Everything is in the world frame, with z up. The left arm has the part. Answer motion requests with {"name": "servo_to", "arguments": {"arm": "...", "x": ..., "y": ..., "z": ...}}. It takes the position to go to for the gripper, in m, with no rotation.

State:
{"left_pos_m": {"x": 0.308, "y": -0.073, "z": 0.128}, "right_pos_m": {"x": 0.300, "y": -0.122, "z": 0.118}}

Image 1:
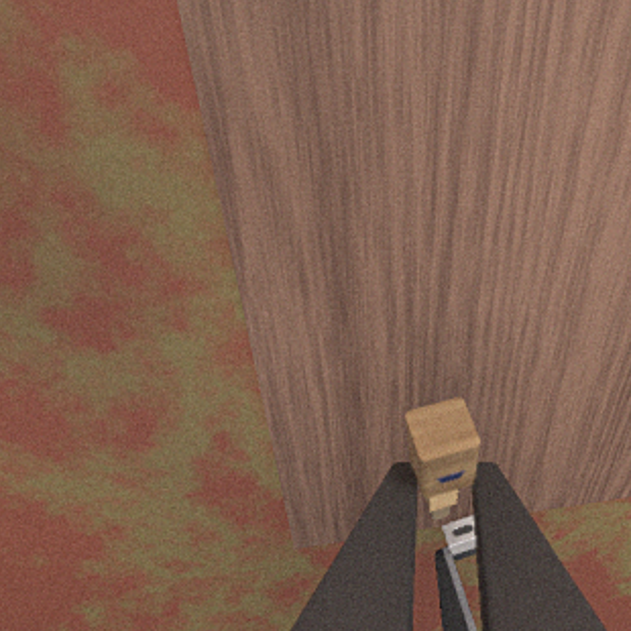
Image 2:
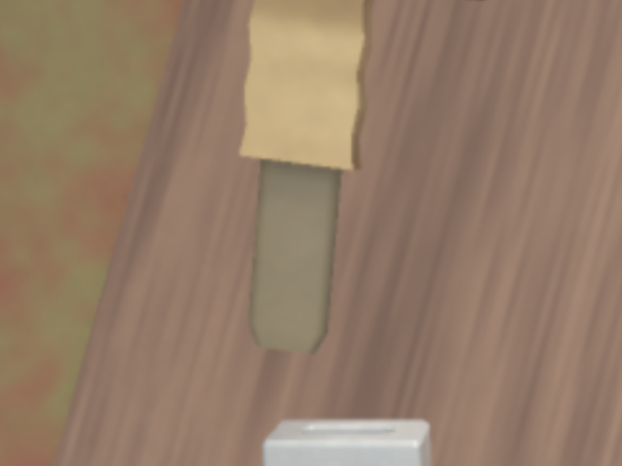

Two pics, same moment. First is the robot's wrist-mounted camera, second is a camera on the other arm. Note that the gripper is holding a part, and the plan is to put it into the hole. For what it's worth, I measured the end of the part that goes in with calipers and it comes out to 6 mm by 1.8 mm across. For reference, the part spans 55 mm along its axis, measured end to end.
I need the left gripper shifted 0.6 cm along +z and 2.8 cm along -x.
{"name": "servo_to", "arguments": {"arm": "left", "x": 0.280, "y": -0.073, "z": 0.134}}
